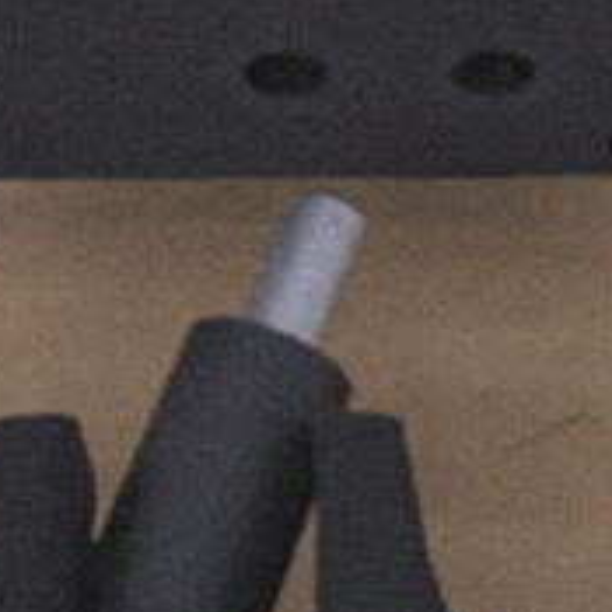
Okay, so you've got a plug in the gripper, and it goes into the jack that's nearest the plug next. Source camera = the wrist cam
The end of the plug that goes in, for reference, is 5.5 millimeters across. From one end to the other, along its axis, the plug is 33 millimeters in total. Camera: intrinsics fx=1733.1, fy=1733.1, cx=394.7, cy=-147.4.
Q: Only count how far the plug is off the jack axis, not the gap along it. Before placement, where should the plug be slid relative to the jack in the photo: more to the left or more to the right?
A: It should be slid more to the left.
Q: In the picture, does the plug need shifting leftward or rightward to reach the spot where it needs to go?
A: It needs shifting leftward.
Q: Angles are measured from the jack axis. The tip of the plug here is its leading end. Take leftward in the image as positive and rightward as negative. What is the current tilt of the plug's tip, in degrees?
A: -20°
